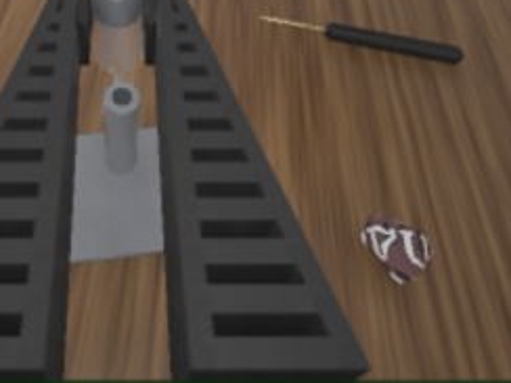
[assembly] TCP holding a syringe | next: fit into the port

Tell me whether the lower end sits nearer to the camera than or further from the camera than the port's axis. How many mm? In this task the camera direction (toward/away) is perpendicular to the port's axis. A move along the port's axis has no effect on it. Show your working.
Lower end at [120, 81], port at [121, 96]
Gap along the axis ≈ 13.3 mm
Pushed straight in, it lands at [119, 106]
Its miss has a component of 9.8 px nearer to the camera
Scale that way ≈ 3.05 px/mm
Offset = 9.8 / 3.05 = 3.2 mm
Answer: 3.2 mm nearer
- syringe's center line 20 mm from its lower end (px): [118, 33]
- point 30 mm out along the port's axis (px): [122, 34]
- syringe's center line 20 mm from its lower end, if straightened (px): [120, 36]
